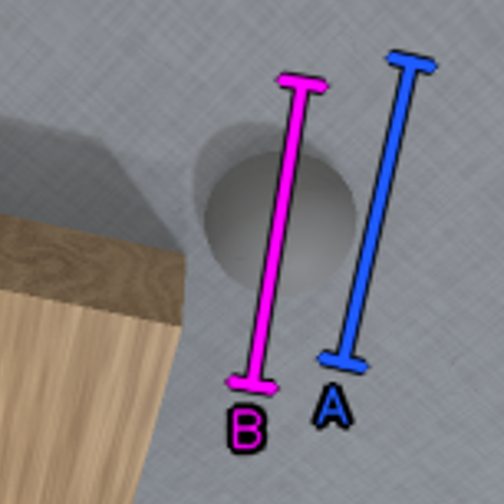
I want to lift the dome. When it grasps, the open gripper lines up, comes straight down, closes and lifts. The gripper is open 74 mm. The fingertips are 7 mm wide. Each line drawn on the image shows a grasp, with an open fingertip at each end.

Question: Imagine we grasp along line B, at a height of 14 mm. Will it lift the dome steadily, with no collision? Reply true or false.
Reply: false
